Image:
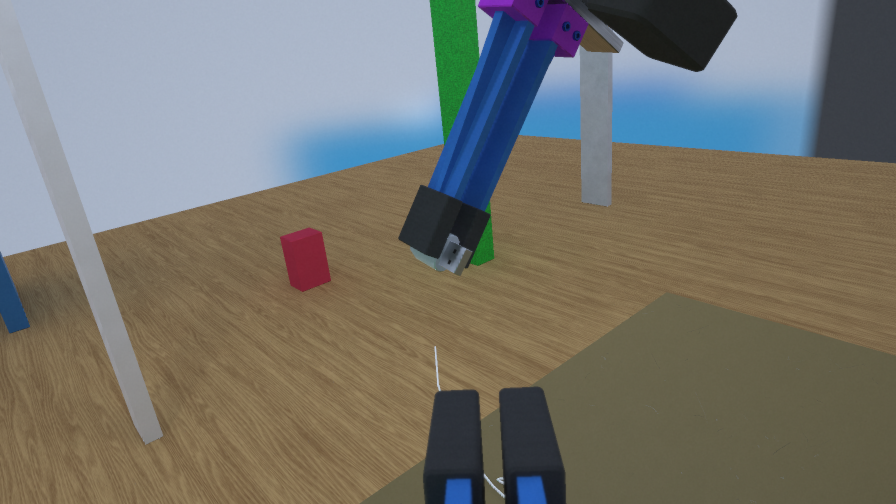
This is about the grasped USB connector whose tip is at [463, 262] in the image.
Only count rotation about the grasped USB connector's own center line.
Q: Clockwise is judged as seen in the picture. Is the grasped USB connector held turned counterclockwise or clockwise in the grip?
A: Clockwise
